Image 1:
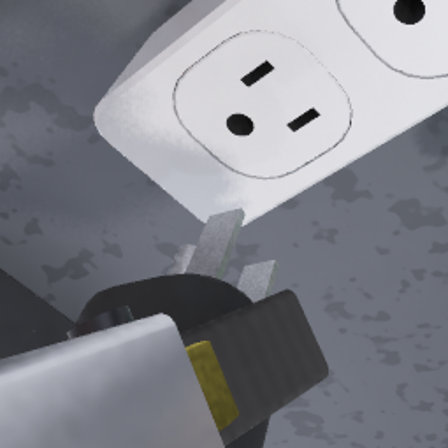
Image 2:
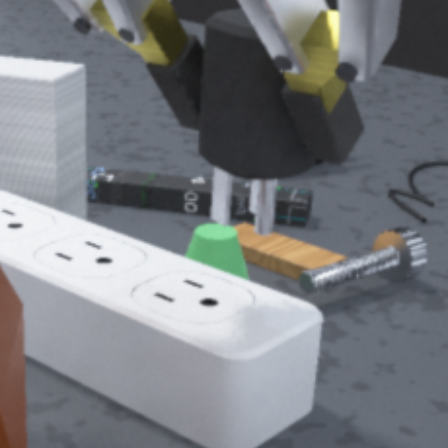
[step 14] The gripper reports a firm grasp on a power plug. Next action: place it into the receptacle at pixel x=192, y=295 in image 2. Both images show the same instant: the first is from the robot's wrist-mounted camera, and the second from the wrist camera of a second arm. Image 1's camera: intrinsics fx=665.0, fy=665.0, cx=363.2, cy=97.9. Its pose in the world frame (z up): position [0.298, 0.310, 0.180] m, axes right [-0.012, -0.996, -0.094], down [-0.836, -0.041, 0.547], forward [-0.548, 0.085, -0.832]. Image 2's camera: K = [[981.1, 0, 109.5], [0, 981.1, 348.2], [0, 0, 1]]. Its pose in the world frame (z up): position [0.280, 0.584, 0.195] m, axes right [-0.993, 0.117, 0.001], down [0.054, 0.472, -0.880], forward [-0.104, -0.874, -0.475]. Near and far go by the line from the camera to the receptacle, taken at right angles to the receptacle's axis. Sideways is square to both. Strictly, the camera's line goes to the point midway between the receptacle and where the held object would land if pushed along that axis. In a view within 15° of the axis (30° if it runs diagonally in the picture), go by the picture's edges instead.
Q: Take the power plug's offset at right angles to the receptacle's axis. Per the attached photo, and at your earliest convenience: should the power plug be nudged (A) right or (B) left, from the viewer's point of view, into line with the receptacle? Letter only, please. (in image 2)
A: B

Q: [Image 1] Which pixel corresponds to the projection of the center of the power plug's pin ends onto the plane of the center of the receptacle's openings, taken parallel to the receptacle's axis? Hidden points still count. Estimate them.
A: (249, 166)

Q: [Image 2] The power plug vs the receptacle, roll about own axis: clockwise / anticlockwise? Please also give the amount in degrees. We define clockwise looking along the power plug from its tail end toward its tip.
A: Clockwise, 17°

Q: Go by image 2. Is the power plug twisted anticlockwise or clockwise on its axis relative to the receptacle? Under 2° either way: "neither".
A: Clockwise

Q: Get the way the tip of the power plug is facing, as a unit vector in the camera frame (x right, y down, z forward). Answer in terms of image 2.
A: [-0.01, 0.87, 0.49]

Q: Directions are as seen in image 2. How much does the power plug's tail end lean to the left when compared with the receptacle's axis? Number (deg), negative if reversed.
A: -1

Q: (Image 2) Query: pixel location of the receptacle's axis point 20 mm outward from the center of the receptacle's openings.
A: (196, 229)

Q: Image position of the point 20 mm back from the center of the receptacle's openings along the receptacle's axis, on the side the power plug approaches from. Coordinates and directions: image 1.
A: (234, 178)

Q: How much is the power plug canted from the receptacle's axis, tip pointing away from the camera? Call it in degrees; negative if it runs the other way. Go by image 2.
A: +1

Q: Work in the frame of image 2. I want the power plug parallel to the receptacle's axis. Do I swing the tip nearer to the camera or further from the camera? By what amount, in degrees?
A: Nearer, 1°

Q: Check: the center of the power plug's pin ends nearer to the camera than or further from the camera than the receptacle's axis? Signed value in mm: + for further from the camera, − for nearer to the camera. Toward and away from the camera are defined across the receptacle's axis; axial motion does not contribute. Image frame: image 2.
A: -0.4

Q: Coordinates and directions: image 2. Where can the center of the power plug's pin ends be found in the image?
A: (250, 225)

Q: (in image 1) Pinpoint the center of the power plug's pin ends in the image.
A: (220, 245)

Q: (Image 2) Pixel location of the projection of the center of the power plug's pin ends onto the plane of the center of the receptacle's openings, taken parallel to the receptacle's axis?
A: (244, 299)

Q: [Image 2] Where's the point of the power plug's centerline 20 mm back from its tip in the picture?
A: (256, 152)

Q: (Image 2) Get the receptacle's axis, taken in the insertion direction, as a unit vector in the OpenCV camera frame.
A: [0.00, 0.88, 0.48]

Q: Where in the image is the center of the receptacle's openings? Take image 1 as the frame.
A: (261, 110)
